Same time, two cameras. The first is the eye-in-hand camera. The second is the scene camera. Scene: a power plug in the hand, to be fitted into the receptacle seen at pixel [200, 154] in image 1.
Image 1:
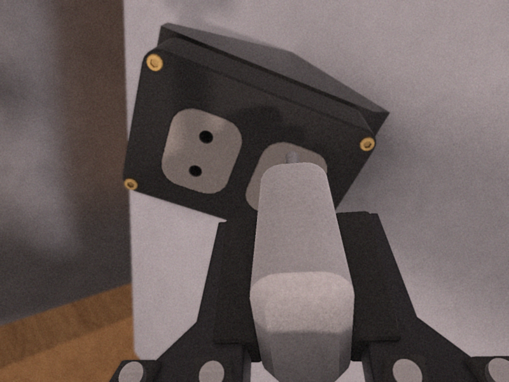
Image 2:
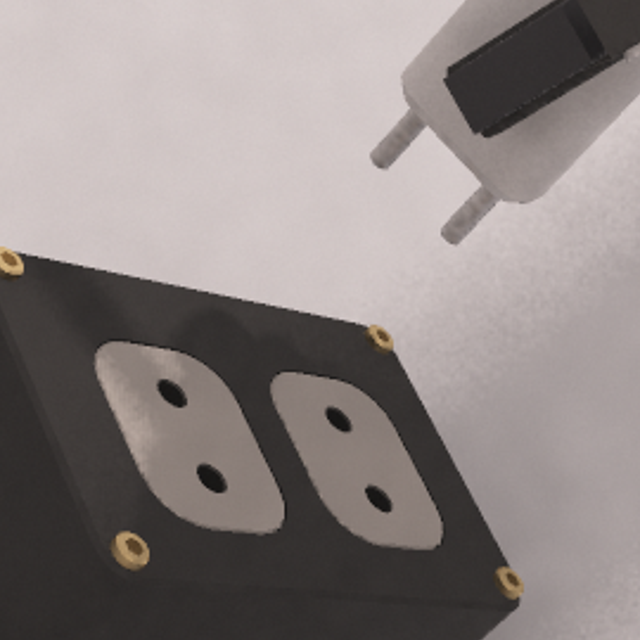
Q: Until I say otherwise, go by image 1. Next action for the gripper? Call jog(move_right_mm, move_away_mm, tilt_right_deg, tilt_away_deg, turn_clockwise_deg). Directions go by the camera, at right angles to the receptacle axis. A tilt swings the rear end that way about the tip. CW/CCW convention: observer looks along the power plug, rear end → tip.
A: jog(-37.7, 18.6, 2, 1, 27)
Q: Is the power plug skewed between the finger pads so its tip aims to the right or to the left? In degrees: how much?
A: 0.0°
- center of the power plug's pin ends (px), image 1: x=293, y=181
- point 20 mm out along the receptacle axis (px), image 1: x=192, y=176
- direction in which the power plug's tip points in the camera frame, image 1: [0.06, -0.54, 0.84]
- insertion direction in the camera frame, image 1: [0.03, -0.55, 0.83]
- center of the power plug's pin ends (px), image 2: x=413, y=200
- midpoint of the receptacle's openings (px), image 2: x=191, y=435
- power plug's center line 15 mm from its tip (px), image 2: x=464, y=144
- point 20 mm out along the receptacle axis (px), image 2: x=261, y=362
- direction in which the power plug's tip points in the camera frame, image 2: [-0.62, 0.64, 0.45]
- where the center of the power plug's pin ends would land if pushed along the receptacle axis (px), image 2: x=270, y=348
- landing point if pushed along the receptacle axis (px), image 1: x=288, y=131
